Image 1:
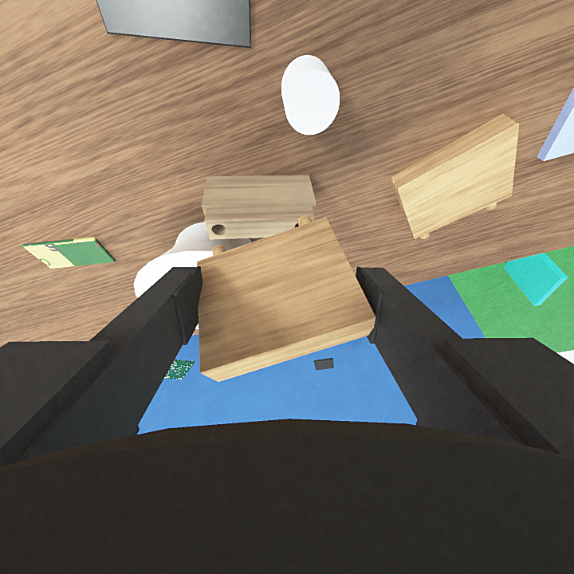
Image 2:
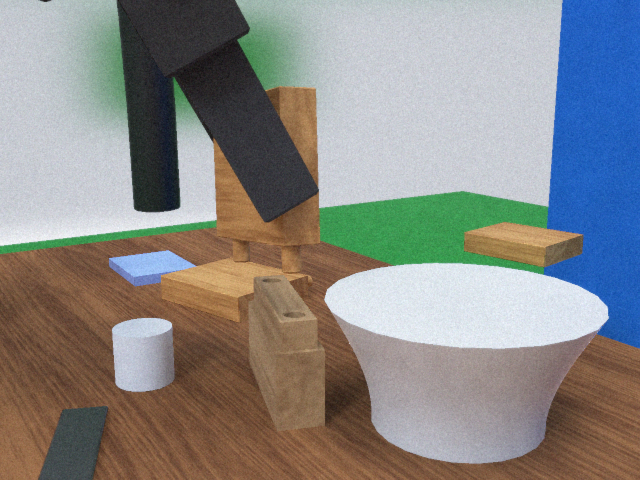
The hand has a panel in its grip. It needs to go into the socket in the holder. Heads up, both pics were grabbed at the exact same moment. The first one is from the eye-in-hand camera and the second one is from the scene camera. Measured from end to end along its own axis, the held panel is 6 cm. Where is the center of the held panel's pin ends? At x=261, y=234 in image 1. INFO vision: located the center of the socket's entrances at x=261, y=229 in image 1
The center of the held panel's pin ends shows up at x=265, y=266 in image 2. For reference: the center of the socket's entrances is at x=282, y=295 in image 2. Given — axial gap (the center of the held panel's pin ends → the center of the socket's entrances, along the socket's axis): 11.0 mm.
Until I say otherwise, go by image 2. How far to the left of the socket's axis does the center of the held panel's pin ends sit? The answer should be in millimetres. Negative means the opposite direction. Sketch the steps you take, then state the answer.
Leading end at x=265, y=266, socket at x=282, y=295
Gap along the axis ≈ 11.0 mm
Pushed straight in, it lands at x=265, y=296
Its miss has a component of 16.9 px to the left
Scale that way ≈ 2.79 px/mm
Offset = 16.9 / 2.79 = 6.1 mm
Final answer: +6.1

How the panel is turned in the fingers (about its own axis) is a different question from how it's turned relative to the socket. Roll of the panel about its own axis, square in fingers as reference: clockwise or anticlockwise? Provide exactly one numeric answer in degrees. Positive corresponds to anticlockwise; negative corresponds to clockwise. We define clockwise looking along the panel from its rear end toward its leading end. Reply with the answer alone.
+15

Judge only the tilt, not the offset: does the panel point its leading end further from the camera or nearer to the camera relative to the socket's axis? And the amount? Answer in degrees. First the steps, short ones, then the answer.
Leading end at x=265, y=266
10 mm back along its center line: x=264, y=238
If it were straight, that would be at x=264, y=239
The difference has a component of 0.9 px further from the camera
At about 0.62 px/mm, that's 0.9 / 0.62 = 1.5 mm
Its rear end leans asin(1.5 / 10) = 9° that way, so its leading end points nearer to the camera
Final answer: nearer, 9°

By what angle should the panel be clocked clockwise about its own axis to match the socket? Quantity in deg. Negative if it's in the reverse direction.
+15
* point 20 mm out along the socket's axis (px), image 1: x=262, y=257
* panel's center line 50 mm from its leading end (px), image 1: x=284, y=327
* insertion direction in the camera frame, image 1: [-0.08, -0.80, 0.59]
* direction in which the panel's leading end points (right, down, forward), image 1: [-0.23, -0.79, 0.57]
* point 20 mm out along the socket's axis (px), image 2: x=281, y=241
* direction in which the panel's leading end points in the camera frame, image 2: [0.03, 1.00, 0.08]
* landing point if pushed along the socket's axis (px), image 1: x=260, y=219

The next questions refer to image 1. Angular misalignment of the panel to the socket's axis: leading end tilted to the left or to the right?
left
